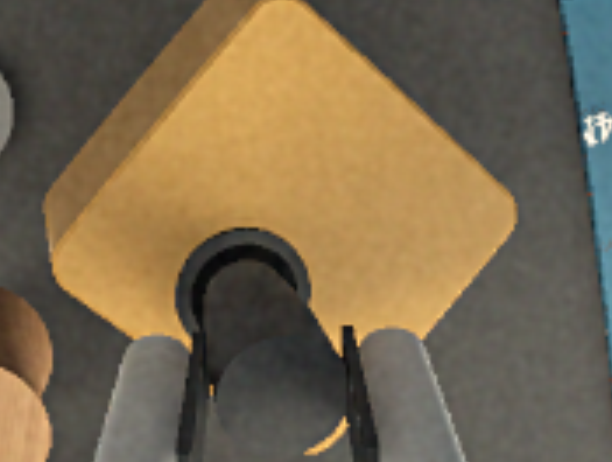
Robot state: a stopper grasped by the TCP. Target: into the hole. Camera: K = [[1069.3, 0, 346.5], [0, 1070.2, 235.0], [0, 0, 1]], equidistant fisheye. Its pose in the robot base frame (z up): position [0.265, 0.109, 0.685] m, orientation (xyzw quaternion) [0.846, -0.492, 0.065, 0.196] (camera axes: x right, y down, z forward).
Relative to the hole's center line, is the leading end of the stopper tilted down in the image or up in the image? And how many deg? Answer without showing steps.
4 deg up

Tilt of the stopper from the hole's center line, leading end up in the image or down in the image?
Up

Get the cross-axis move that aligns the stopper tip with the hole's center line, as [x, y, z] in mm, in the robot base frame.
[0.1, 0.1, 0.0]

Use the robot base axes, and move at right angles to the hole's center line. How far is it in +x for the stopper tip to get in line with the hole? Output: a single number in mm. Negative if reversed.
0.1

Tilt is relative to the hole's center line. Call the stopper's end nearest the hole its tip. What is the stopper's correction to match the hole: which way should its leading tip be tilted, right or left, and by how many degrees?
Left, 4 degrees

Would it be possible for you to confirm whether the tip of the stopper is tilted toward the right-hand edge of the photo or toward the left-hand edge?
It is tilted toward the right-hand edge.

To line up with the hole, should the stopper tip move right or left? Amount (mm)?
0.0 mm

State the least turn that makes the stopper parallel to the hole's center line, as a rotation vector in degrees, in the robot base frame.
[1, 5, 0]
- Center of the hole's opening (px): [244, 296]
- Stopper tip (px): [245, 298]
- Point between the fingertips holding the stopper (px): [274, 358]
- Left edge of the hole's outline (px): [190, 302]
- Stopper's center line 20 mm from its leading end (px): [264, 346]
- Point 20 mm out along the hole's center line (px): [270, 335]
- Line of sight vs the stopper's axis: 25 deg
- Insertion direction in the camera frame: [-0.30, -0.27, 0.91]
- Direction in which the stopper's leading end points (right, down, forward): [-0.24, -0.34, 0.91]
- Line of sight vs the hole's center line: 23 deg
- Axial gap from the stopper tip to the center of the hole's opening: 0.9 mm
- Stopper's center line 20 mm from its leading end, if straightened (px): [271, 337]
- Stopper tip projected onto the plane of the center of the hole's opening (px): [244, 297]
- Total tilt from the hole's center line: 6 deg
